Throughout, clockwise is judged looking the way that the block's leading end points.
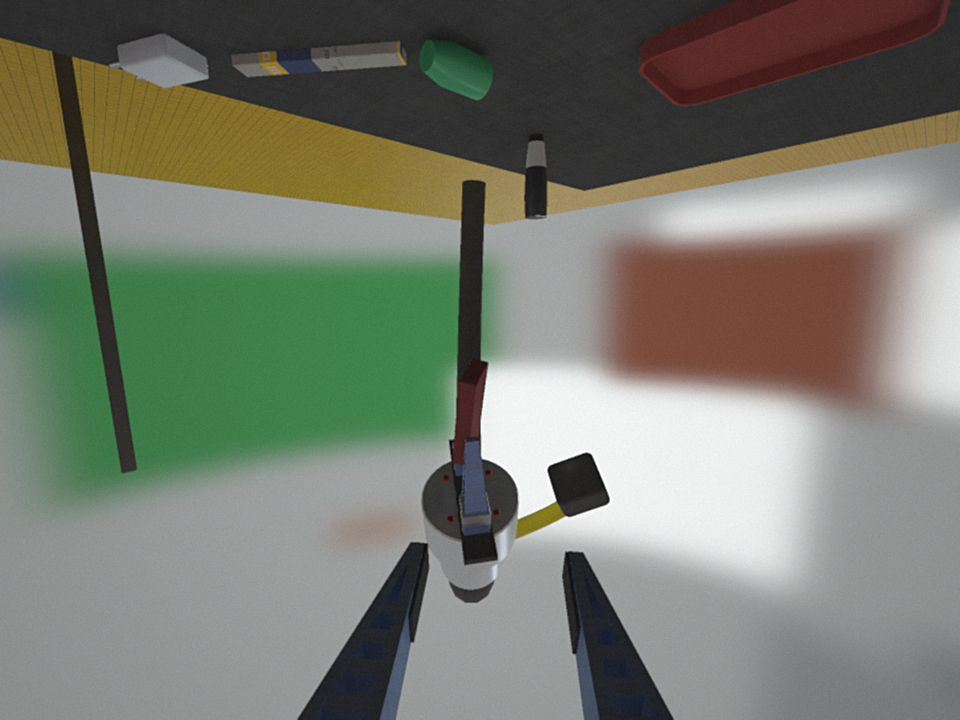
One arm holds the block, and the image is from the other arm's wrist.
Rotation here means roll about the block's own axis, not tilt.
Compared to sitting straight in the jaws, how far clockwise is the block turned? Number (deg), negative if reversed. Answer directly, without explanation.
-26
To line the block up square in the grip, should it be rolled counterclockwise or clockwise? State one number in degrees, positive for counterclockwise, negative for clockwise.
-26
